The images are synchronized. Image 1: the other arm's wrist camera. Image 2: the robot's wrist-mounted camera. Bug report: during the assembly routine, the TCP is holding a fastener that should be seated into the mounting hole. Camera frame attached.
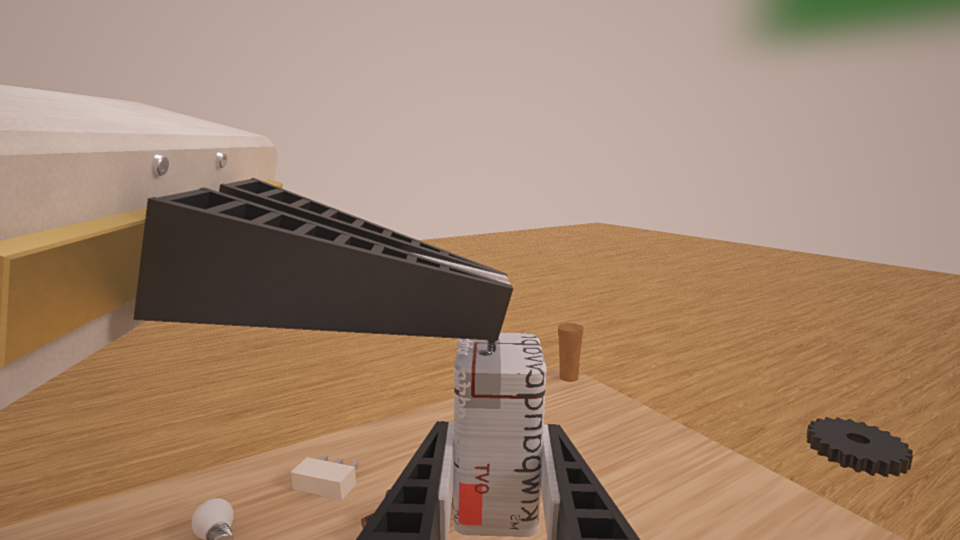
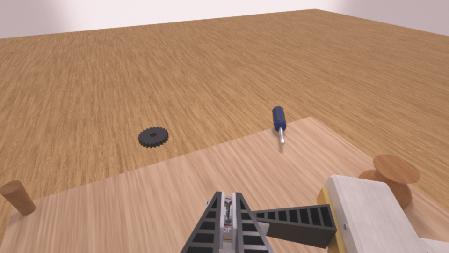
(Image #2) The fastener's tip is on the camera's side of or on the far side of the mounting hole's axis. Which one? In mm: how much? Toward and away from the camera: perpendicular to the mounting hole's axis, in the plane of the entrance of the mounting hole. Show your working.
Image #2: leading end at (227,218), mounting hole at (228,221)
Image #1: leading end at (491,351), mounting hole at (485,352)
Let g be the gap along the axis, d the offset away from image #2's camera, and s the offset to the right in image #2
s ≈ -0.8 mm
In image #2 it looks 1.9 mm out along the axis: 0.56 g + 0.83 d = 1.9
In image #1 it looks 0.5 mm out along the axis: 0.92 g + 0.03 d - 0.38 s = 0.5
Solving: g = 0.1 mm, d = 2.2 mm
Answer: far side, 2.2 mm
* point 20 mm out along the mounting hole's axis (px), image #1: (486,290)
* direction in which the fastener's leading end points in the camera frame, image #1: [-0.01, 0.97, 0.23]
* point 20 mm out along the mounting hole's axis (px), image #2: (229,203)
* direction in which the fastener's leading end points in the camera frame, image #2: [-0.01, 0.83, 0.56]
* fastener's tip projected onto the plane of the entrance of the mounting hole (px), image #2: (227,218)
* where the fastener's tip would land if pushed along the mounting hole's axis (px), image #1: (491,351)
